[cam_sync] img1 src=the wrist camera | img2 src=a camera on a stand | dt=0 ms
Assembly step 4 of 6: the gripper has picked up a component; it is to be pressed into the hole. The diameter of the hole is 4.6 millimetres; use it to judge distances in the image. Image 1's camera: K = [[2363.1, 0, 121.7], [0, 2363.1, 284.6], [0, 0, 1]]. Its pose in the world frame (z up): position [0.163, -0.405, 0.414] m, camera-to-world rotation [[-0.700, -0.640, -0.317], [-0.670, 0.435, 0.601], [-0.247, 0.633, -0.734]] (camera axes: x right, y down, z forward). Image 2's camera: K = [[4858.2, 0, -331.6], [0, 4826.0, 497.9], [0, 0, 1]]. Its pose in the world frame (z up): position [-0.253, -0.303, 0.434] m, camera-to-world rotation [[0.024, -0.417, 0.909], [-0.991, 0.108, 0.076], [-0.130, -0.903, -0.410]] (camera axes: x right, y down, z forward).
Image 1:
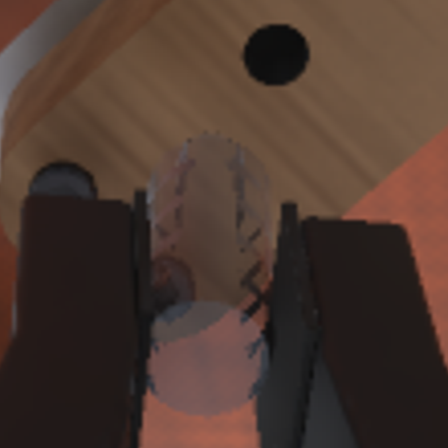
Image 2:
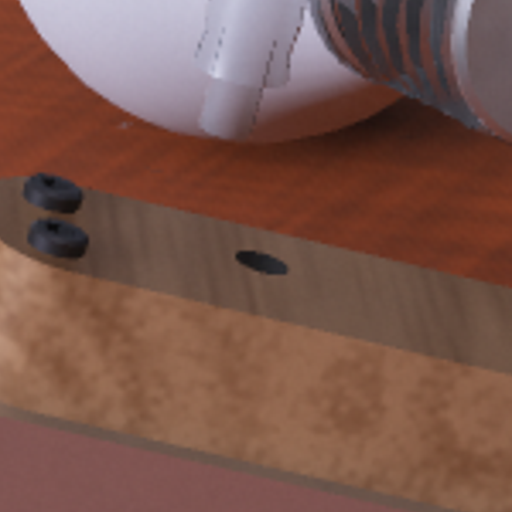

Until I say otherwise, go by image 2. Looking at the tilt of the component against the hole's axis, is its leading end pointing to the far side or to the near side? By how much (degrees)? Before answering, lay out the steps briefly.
Leading end at [224, 130]
10 mm back along its center line: [254, 14]
If it were straight, that would be at [259, 16]
The difference has a component of 1.3 px to the far side
At about 3.7 px/mm, that's 1.3 / 3.7 = 0.4 mm
Its rear end leans asin(0.4 / 10) = 2° that way, so its leading end points to the near side
Final answer: Near side, 2°

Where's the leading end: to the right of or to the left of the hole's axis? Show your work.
Leading end at [224, 130], hole at [262, 262]
Gap along the axis ≈ 10.0 mm
Pushed straight in, it lands at [190, 242]
Its miss has a component of 74.8 px left
Scale that way ≈ 12.38 px/mm
Offset = 74.8 / 12.38 = 6.0 mm
Final answer: Left
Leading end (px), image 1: [211, 162]
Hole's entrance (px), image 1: [276, 55]
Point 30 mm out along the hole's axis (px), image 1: [313, 240]
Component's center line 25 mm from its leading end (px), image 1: [204, 336]
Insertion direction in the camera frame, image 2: [-0.23, 0.88, 0.41]
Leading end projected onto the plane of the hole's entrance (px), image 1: [204, 105]

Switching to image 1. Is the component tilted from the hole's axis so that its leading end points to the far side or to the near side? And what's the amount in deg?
Far side, 1°

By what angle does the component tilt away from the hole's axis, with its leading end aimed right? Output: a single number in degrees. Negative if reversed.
+3

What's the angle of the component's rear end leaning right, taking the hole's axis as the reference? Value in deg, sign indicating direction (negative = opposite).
-3

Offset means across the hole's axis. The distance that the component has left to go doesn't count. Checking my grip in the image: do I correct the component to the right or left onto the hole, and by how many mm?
Right, 5.4 mm

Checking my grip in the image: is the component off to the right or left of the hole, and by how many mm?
Left, 5.4 mm
